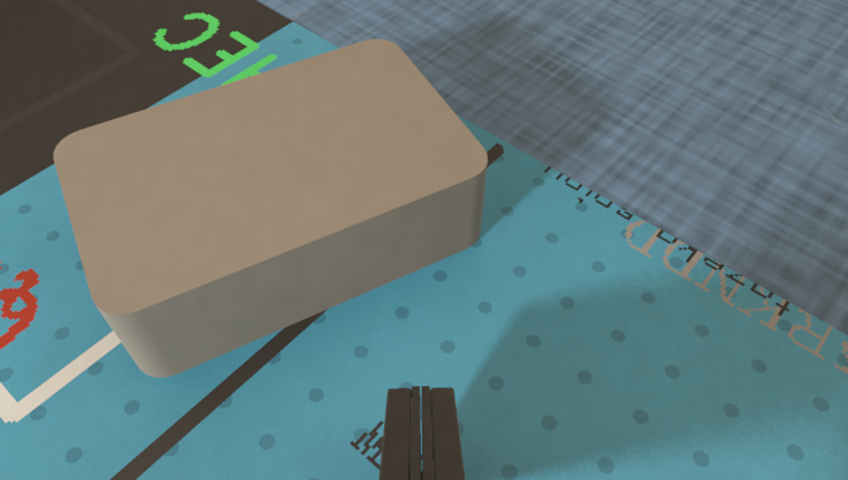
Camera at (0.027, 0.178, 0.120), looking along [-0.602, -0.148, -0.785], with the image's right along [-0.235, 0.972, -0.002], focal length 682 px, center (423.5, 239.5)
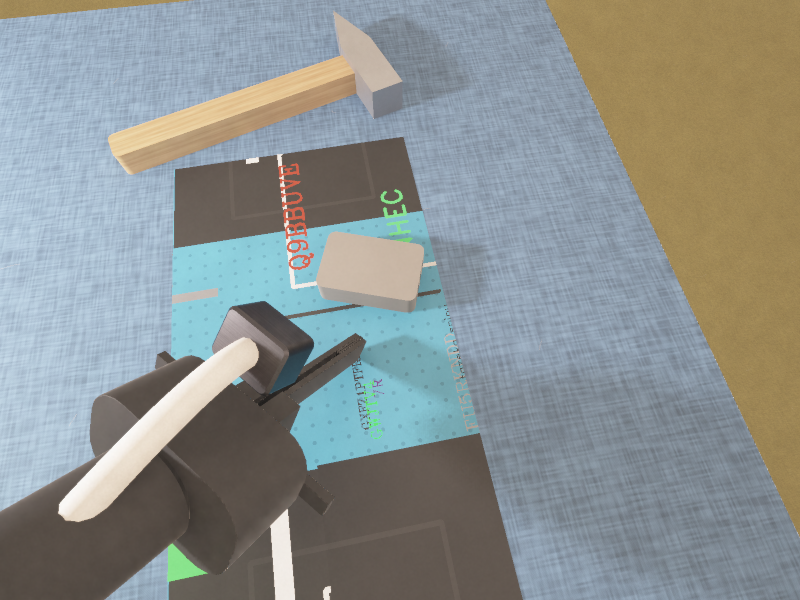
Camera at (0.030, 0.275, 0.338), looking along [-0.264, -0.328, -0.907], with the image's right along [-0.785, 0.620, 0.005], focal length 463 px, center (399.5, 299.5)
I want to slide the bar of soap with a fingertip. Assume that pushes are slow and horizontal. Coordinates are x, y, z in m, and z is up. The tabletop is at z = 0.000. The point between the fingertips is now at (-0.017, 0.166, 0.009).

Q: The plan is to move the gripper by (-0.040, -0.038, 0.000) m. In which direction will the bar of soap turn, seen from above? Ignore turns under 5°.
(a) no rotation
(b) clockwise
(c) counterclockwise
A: a

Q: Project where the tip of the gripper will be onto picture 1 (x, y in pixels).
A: (293, 222)

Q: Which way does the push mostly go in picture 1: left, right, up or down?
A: up

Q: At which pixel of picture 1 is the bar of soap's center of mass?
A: (279, 191)

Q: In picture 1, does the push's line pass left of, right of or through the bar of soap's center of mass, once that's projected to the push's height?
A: Through it

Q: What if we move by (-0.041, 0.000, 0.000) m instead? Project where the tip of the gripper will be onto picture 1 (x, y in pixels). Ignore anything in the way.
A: (468, 255)
